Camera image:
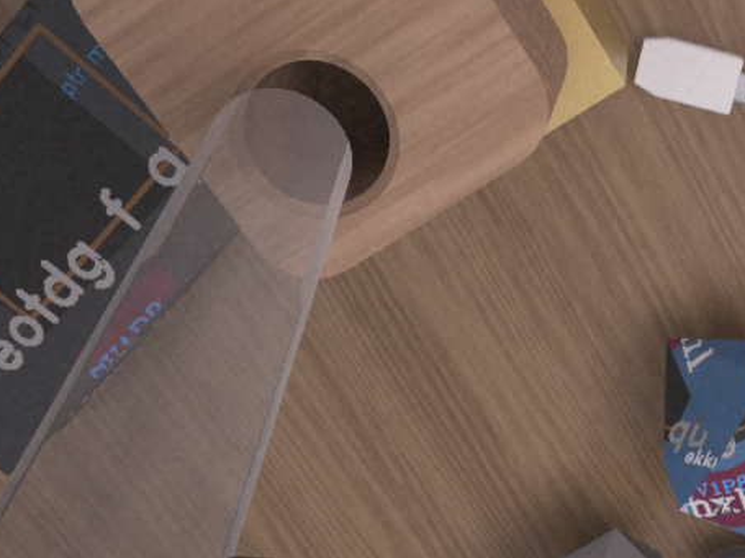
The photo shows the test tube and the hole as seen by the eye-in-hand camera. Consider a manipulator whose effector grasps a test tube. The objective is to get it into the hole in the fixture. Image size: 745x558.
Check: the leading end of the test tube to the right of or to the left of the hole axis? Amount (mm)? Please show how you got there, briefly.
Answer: Leading end at [282, 152], hole at [314, 136]
Gap along the axis ≈ 13.7 mm
Pushed straight in, it lands at [304, 135]
Its miss has a component of 10.0 px left
Scale that way ≈ 6.13 px/mm
Offset = 10.0 / 6.13 = 1.6 mm
Answer: left, 1.6 mm

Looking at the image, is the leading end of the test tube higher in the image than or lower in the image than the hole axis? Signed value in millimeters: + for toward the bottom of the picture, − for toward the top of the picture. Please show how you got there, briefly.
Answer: Leading end at [282, 152], hole at [314, 136]
Gap along the axis ≈ 13.7 mm
Pushed straight in, it lands at [304, 135]
Its miss has a component of 0.7 px toward the top of the picture
Scale that way ≈ 6.15 px/mm
Offset = 0.7 / 6.15 = 0.1 mm
Answer: -0.1

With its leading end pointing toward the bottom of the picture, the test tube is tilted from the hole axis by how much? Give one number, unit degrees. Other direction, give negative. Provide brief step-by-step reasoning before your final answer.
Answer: Leading end at [282, 152]
50 mm back along its center line: [214, 309]
If it were straight, that would be at [175, 235]
The difference has a component of 77.7 px toward the bottom of the picture
At about 8.05 px/mm, that's 77.7 / 8.05 = 9.7 mm
Its back end leans asin(9.7 / 50) = 11° that way, so its leading end points toward the top of the picture
Answer: -11

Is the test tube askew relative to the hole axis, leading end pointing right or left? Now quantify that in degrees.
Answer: left, 3°
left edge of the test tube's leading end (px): [219, 154]
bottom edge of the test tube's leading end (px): [292, 208]
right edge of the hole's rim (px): [387, 135]
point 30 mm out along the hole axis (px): [265, 175]
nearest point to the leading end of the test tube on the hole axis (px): [293, 152]
